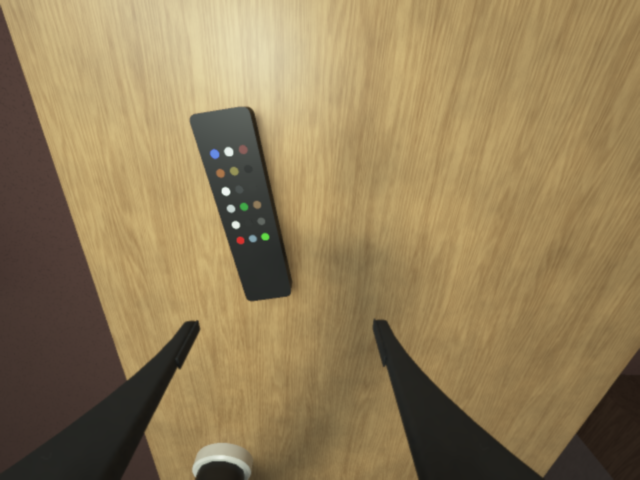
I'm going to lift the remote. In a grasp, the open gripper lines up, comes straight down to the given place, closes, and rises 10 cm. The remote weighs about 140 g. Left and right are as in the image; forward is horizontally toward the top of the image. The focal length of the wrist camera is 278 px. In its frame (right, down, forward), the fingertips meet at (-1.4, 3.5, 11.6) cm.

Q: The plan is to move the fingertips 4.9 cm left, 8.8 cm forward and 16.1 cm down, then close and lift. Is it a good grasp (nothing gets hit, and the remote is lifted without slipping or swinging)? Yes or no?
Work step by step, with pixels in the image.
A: Open fingertips: (190, 98) and (281, 99)
Their height above the table: 0.9 cm
Way in: clear.
Between the pads: nothing. They close 0.2 cm to the side of it.
Answer: No

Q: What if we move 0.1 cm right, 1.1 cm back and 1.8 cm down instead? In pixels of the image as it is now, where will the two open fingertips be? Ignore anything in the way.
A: (219, 316) and (365, 315)

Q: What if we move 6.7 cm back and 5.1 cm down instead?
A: (245, 348) and (350, 347)
